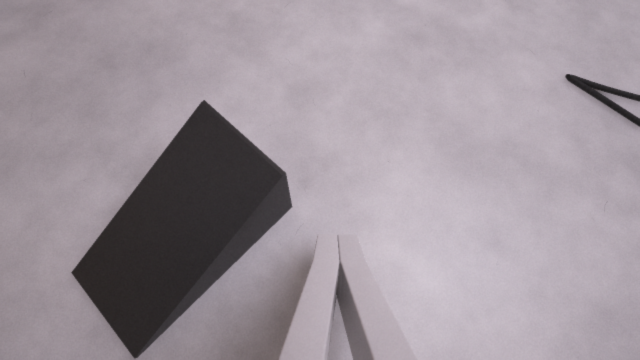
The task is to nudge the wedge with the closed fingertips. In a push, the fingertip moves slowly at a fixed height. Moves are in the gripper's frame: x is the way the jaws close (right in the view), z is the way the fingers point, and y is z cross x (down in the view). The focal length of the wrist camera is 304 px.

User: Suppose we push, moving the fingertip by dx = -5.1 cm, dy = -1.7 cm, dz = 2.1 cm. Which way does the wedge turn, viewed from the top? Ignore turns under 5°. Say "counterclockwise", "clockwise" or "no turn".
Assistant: counterclockwise

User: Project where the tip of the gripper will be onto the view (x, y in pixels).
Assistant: (241, 201)

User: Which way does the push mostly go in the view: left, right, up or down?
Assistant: left

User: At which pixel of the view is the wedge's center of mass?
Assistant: (202, 210)
